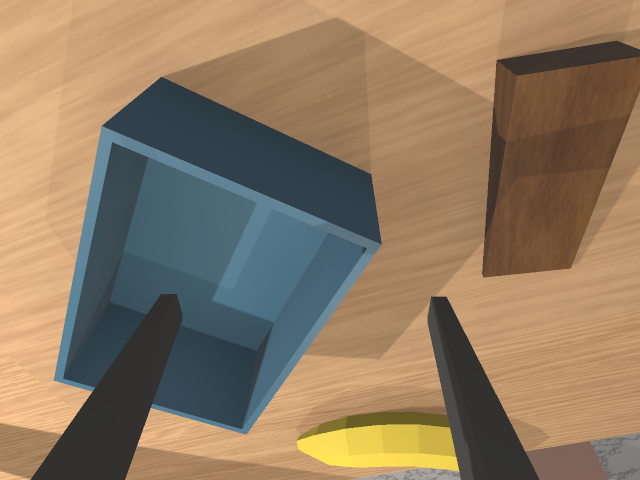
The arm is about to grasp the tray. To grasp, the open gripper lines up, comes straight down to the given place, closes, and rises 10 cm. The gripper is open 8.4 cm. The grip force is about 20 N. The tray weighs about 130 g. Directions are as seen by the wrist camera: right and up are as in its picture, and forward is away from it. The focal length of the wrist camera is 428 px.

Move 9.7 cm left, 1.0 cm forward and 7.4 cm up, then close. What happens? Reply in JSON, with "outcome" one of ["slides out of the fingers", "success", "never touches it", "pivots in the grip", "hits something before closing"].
{"outcome": "hits something before closing"}

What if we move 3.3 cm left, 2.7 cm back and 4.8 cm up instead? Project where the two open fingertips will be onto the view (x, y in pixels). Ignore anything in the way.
(27, 145) and (330, 144)

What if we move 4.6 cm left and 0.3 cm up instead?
(44, 294) and (291, 297)

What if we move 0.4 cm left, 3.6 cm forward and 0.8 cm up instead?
(197, 272) and (397, 274)

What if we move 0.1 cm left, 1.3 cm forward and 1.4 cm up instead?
(187, 261) and (416, 262)

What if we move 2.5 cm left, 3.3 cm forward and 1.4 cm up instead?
(145, 258) and (347, 259)

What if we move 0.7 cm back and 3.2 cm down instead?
(173, 406) and (434, 411)
